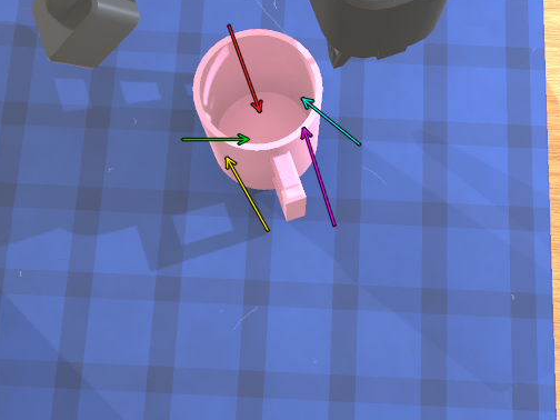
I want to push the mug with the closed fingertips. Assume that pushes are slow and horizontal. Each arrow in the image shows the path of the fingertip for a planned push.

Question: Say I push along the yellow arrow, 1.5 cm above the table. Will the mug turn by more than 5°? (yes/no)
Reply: yes
